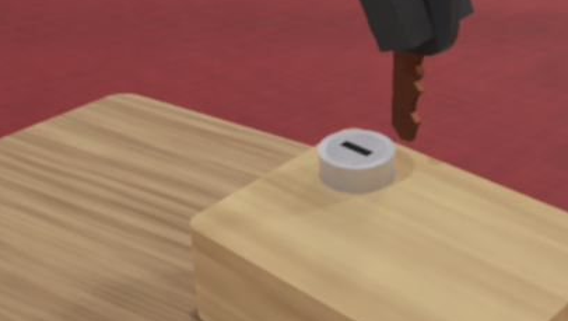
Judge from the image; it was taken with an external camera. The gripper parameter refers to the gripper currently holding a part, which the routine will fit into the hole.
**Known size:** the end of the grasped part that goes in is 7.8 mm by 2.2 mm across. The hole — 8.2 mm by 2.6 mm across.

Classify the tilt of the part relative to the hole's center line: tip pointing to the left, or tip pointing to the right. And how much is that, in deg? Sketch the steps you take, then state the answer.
Tip at (407, 139)
20 mm back along its center line: (410, 53)
If it were straight, that would be at (406, 59)
The difference has a component of 4.6 px to the right
At about 4.58 px/mm, that's 4.6 / 4.58 = 1.0 mm
Its rear end leans asin(1.0 / 20) = 3° that way, so its tip points to the left
Answer: 3° left
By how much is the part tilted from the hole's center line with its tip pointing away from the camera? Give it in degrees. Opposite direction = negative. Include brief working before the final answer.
If it were straight, the part would be seen about 60° from end-on
It's seen about 70° from end-on
Its rear end leans 70 - 60 = 10° further from the camera, so its tip points nearer to the camera
Answer: -10
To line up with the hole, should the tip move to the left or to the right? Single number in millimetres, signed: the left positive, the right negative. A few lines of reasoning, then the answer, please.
Tip at (407, 139), hole at (356, 148)
Gap along the axis ≈ 2.2 mm
Pushed straight in, it lands at (407, 148)
Its miss has a component of 51.5 px to the right
Scale that way ≈ 4.44 px/mm
Offset = 51.5 / 4.44 = 11.6 mm
Answer: 11.6
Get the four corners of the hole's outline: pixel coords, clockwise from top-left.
(338, 145), (346, 140), (374, 152), (366, 156)
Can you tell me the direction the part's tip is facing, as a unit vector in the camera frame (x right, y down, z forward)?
[0.00, 0.98, 0.18]
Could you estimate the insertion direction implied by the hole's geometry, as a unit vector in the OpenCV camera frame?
[0.07, 0.94, 0.34]
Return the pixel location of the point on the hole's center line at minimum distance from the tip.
(356, 140)
